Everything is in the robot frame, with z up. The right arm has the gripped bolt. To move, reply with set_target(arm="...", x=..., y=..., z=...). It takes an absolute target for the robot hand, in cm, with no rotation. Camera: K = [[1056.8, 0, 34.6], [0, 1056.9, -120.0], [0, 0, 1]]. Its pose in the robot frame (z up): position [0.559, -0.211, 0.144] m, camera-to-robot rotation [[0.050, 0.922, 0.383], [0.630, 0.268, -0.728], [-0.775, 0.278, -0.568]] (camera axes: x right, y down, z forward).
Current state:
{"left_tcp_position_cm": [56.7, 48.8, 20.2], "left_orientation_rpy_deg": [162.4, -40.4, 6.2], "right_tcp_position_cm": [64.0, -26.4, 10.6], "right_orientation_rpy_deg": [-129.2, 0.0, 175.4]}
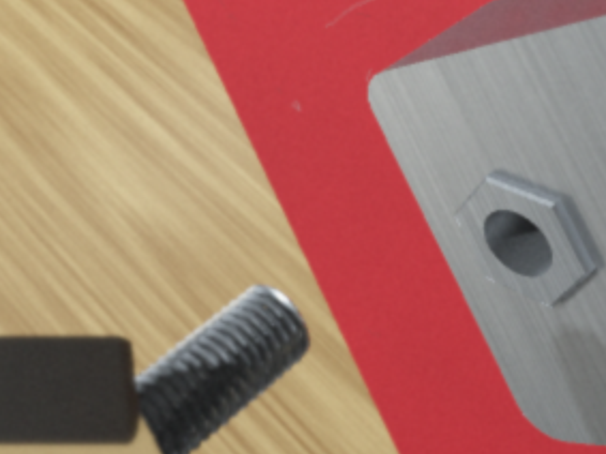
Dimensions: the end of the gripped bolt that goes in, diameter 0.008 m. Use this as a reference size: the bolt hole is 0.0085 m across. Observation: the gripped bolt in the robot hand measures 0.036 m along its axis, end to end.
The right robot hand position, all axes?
[64.0, -26.4, 10.6]

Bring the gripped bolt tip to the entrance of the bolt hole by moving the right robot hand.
set_target(arm="right", x=65.0, y=-25.9, z=6.8)
